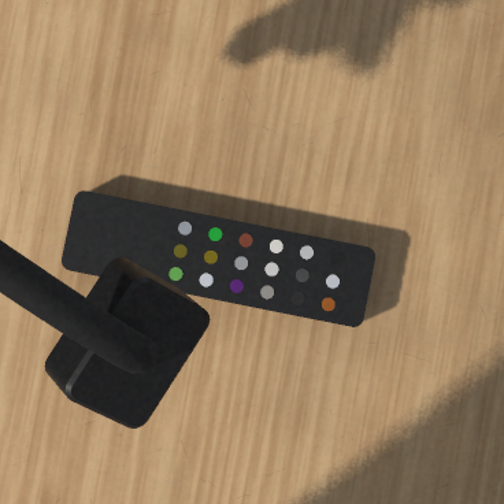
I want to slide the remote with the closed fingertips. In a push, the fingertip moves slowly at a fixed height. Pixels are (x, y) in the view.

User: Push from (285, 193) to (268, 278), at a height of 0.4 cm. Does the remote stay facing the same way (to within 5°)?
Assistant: No
